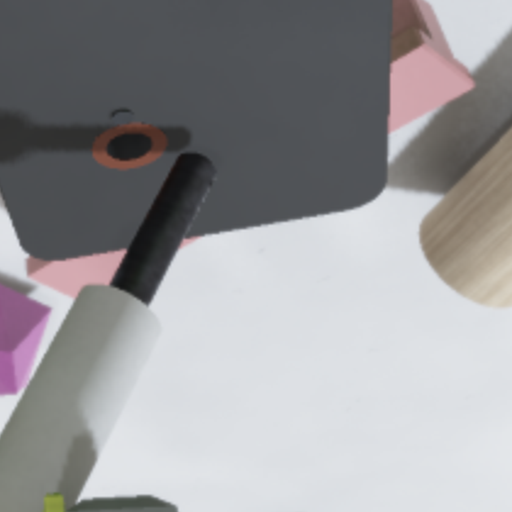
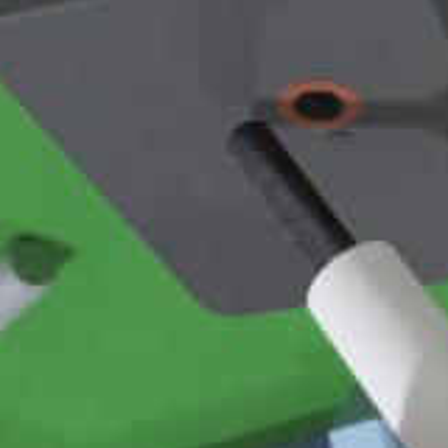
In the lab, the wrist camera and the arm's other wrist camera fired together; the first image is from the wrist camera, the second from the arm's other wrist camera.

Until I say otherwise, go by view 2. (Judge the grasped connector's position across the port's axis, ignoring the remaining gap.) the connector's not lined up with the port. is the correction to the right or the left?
to the right

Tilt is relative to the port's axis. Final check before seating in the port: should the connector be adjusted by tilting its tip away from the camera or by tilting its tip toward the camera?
It should be adjusted by tilting its tip 11° toward the camera.

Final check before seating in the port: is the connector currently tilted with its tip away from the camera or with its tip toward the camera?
It is tilted with its tip 11° away from the camera.

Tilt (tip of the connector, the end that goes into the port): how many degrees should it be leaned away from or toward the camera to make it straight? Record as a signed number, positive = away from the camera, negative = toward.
-11°

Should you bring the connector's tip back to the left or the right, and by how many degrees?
The right, 31°

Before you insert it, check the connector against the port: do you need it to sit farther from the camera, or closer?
Closer

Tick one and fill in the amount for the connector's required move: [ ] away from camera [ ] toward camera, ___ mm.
Toward camera, 1 mm

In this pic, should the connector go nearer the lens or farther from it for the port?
Nearer
